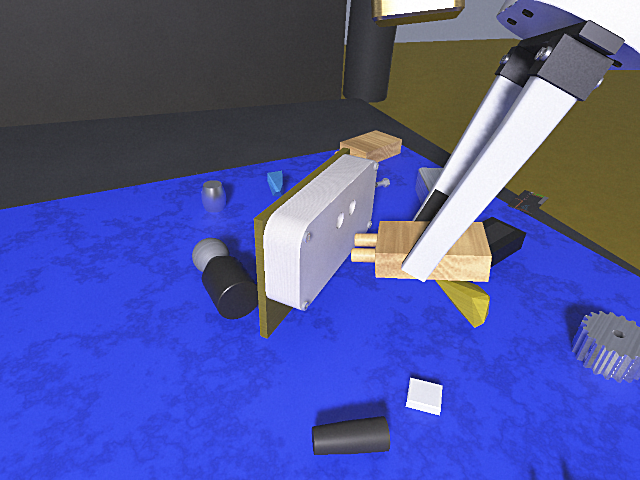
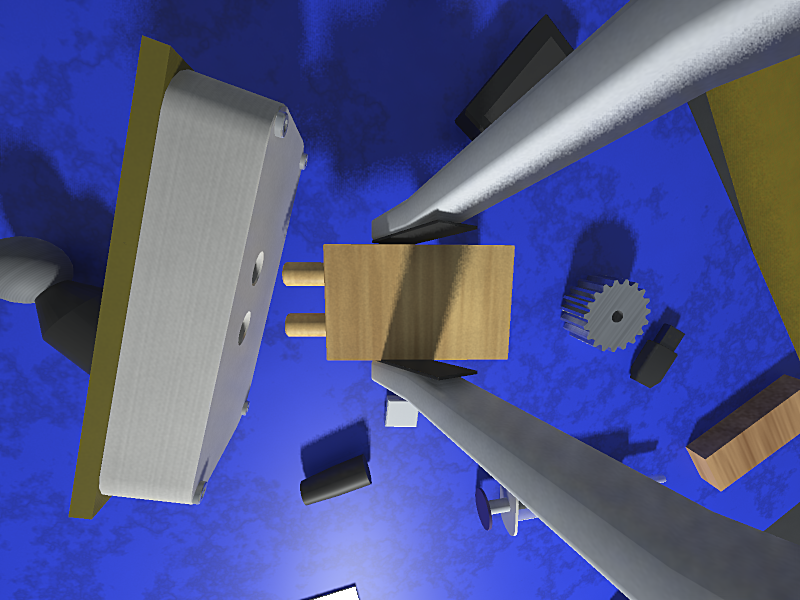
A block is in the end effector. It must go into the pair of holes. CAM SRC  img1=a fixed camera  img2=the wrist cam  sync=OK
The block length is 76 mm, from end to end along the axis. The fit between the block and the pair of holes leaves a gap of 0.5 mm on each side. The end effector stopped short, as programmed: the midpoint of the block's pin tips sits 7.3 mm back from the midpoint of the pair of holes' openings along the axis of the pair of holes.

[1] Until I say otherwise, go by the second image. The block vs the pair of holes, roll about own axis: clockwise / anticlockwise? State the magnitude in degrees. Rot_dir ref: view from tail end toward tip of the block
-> 1° clockwise
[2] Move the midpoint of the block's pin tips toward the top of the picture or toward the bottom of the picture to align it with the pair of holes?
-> Down
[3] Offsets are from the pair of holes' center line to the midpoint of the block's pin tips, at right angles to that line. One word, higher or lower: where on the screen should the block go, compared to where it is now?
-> lower
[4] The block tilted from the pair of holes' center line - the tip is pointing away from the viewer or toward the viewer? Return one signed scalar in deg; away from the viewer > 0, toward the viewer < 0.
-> 11
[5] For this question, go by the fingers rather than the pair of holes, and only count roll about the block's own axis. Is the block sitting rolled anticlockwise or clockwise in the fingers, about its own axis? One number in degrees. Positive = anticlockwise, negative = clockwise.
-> 10
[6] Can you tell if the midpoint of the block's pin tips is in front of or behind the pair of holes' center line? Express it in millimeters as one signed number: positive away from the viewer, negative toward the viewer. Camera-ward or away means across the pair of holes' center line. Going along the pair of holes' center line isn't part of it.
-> 19.8
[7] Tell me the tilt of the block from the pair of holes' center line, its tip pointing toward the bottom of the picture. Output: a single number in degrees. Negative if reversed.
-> 14
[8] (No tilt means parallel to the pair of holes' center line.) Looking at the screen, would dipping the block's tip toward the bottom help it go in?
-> No
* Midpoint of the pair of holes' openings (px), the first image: (346, 213)
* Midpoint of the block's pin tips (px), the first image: (353, 247)
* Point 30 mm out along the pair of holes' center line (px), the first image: (394, 227)
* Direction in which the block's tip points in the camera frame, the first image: [-0.98, -0.02, 0.20]
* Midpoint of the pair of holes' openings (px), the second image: (251, 298)
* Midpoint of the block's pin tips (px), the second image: (286, 299)
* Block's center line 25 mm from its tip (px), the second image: (359, 299)
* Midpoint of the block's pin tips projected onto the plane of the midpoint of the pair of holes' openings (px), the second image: (264, 294)
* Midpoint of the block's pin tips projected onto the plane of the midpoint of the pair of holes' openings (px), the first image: (342, 243)
